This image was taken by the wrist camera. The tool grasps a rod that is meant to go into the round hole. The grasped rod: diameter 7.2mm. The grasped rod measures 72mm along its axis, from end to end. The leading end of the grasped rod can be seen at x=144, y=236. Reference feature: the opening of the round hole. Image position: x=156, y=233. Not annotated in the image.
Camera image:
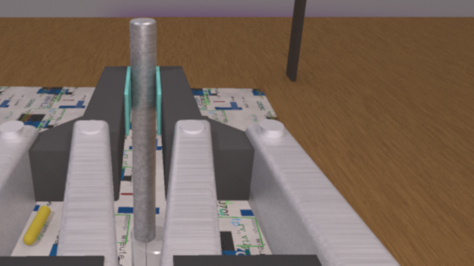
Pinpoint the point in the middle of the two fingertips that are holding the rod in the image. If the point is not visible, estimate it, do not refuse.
x=143, y=85
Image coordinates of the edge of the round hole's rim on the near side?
x=156, y=241
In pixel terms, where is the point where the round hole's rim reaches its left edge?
x=145, y=233
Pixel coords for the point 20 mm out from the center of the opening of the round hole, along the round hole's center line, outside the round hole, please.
x=156, y=183
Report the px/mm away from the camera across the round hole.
2.1
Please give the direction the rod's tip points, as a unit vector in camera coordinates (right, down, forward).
[0.00, 0.93, 0.36]
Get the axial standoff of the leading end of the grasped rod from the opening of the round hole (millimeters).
1.9
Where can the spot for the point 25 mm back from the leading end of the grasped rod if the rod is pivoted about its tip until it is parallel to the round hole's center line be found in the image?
x=144, y=171
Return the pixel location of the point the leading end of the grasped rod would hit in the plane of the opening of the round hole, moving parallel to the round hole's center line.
x=144, y=240
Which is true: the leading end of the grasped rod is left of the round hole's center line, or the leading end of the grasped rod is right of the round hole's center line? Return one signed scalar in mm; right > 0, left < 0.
-4.0
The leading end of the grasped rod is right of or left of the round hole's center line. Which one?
left
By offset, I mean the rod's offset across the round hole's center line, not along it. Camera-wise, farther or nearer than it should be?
Nearer
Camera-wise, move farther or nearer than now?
Farther
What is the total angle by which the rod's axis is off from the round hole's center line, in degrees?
0
